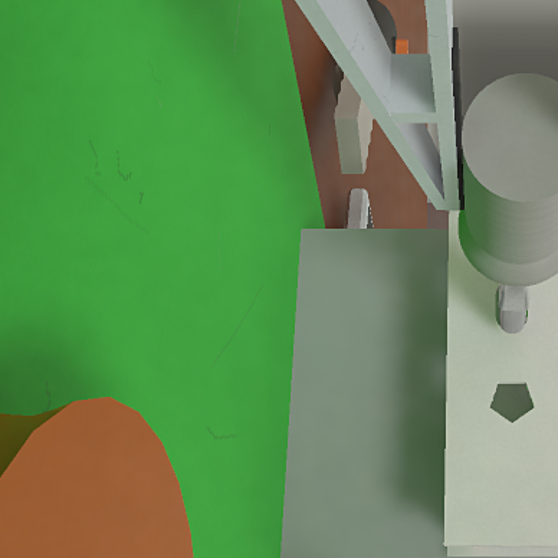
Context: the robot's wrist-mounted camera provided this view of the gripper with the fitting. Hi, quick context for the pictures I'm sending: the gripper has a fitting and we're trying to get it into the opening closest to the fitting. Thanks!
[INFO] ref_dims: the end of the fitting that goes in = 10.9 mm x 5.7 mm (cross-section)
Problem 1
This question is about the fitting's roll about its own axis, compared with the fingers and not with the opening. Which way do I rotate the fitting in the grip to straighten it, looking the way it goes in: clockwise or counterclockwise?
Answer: counterclockwise
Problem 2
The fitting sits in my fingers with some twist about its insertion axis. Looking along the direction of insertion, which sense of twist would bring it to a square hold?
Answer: Counterclockwise
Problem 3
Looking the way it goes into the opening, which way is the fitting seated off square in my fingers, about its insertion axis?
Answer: Clockwise
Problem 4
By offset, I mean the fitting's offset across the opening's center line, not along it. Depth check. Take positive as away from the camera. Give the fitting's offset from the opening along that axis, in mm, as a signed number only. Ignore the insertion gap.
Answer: -3.2
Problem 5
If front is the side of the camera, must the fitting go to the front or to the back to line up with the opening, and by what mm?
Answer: To the back, 3.2 mm.
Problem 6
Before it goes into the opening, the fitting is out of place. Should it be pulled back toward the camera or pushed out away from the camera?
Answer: Pushed out
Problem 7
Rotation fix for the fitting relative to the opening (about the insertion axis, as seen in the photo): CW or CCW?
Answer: CCW
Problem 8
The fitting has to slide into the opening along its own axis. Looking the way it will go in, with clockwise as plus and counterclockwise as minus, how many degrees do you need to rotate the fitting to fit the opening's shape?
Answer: -3°
